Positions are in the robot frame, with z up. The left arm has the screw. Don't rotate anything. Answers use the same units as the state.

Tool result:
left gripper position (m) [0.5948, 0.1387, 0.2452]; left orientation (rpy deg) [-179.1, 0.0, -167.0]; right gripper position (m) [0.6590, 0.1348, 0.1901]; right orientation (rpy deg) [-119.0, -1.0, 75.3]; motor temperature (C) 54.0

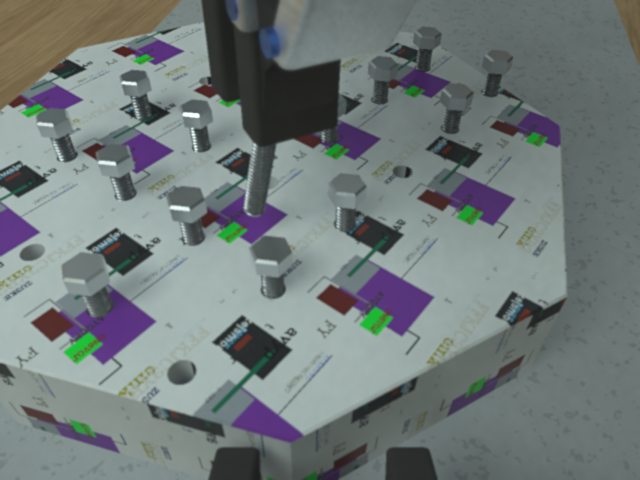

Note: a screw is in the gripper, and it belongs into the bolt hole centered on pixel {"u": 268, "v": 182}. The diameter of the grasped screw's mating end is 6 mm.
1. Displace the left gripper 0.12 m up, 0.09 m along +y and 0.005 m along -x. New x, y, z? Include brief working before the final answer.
Now at [0.5948, 0.1387, 0.2452]
Move by [-0.0050, 0.0900, 0.1200]
x: 0.5948 - 0.0050 = 0.5898
y: 0.1387 + 0.0900 = 0.2287
z: 0.2452 + 0.1200 = 0.3652
Answer: [0.5898, 0.2287, 0.3652]
